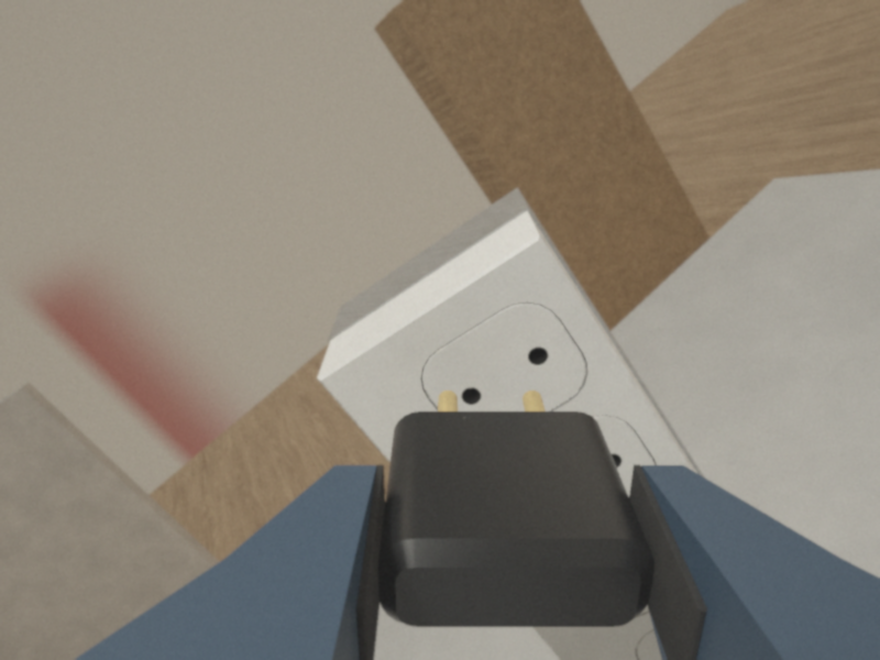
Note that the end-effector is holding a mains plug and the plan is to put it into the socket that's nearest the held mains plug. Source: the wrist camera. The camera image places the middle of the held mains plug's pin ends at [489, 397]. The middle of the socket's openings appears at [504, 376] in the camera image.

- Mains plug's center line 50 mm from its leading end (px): [511, 553]
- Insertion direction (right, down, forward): [0.00, -0.40, 0.92]
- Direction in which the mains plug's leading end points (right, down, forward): [0.00, -0.40, 0.92]
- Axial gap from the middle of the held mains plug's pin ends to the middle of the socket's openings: 10.1 mm
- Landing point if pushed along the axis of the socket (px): [486, 376]
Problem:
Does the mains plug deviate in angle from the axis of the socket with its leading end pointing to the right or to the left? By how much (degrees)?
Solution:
0°
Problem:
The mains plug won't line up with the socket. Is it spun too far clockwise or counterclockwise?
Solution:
It's spun 35° too far clockwise.
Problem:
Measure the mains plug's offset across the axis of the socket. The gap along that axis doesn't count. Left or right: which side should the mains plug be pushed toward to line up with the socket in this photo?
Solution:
right
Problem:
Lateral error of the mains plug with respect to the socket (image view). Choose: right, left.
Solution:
Left
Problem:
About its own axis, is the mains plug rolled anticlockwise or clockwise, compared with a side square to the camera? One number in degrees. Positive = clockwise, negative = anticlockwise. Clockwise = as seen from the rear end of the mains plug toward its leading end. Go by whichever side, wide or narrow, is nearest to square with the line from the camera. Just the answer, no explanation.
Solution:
9
